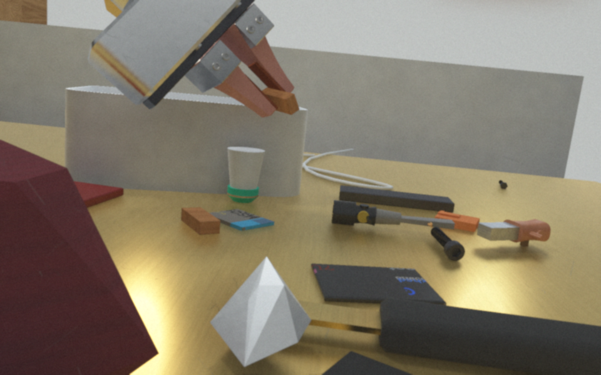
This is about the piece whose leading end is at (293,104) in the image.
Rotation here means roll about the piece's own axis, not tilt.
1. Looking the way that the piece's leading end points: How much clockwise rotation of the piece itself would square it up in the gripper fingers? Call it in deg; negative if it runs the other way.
16.6
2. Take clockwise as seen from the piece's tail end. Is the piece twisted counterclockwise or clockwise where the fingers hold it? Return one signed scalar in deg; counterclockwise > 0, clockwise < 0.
16.6
